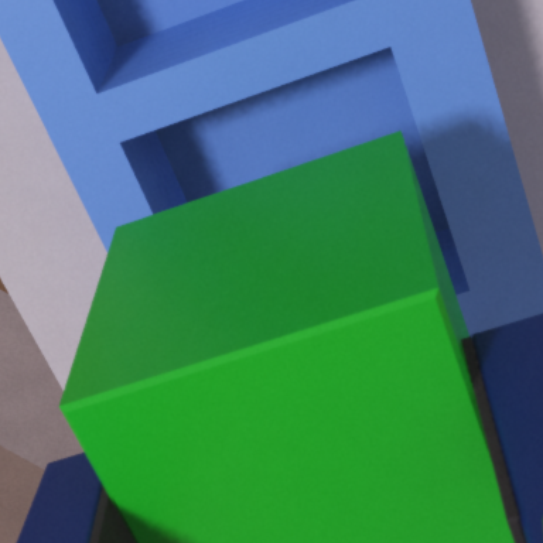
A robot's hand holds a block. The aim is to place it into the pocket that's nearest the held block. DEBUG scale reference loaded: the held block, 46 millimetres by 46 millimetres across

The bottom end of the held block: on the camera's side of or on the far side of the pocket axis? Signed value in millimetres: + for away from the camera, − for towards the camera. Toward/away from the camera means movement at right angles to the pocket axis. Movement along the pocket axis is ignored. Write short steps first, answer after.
Leading end at (306, 302), pocket at (301, 219)
Gap along the axis ≈ 29.2 mm
Pushed straight in, it lands at (303, 224)
Its miss has a component of 5.2 px away from the camera
Scale that way ≈ 4.95 px/mm
Offset = 5.2 / 4.95 = 1.1 mm
Final answer: 1.1
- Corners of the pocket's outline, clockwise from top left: (119, 142), (390, 46), (470, 290), (224, 367)
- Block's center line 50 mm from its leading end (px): (310, 502)
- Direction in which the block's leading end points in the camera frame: [0.01, -0.49, 0.87]
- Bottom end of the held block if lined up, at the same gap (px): (303, 297)
